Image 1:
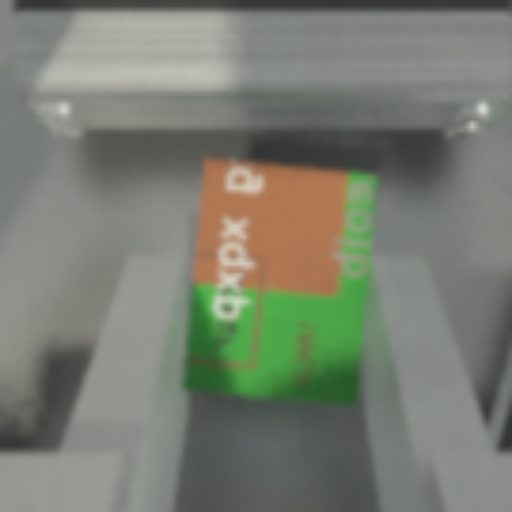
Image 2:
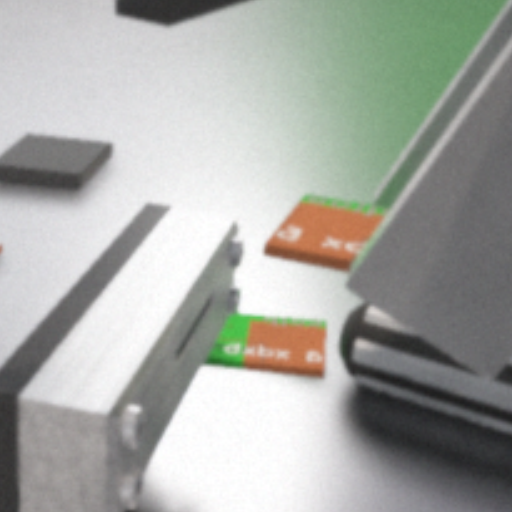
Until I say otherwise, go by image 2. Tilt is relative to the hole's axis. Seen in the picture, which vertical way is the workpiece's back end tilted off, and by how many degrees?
Down, 3°
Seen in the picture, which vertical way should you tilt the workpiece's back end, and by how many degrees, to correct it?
Up, 3°
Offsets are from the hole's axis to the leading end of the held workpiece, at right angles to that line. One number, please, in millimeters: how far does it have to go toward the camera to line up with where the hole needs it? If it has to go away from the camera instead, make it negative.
-9.7 mm
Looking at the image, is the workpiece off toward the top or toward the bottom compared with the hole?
It's off toward the top of the image.
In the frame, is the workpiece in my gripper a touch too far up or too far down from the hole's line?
up
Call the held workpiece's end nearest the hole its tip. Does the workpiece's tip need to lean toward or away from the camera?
It needs to lean toward the camera.
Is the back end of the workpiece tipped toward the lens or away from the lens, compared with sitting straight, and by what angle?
Toward the lens, 5°
